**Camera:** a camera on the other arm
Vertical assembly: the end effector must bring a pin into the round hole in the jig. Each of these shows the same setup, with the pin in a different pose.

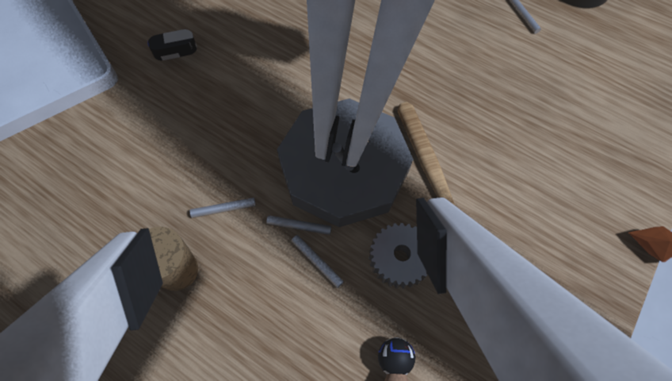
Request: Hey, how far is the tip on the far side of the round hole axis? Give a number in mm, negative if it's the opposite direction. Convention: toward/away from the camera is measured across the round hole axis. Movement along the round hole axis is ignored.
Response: -3
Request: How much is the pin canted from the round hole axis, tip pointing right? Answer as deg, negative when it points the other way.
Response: 11
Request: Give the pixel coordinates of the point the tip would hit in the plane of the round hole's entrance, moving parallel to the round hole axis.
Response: (349, 172)

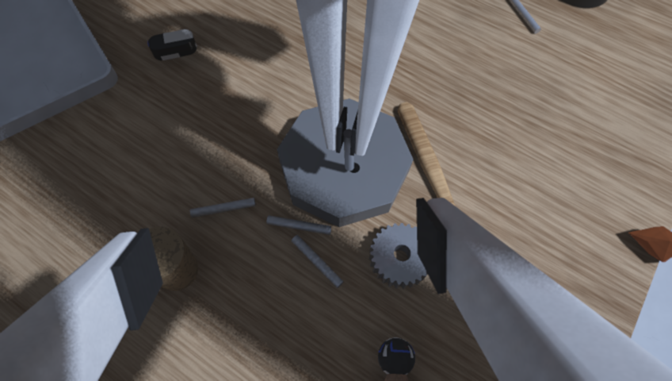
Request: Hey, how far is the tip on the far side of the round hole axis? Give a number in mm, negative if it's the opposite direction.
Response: -2
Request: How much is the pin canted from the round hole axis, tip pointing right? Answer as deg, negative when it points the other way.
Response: 3
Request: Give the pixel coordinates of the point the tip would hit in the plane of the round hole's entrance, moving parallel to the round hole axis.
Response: (349, 170)

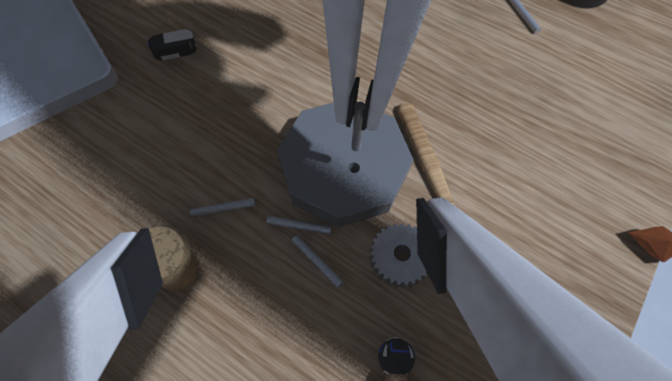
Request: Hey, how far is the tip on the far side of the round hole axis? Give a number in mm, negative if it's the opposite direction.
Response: 0
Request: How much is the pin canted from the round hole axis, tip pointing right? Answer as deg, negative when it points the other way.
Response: 0
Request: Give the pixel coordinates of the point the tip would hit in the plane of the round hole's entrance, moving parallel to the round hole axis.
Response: (354, 167)
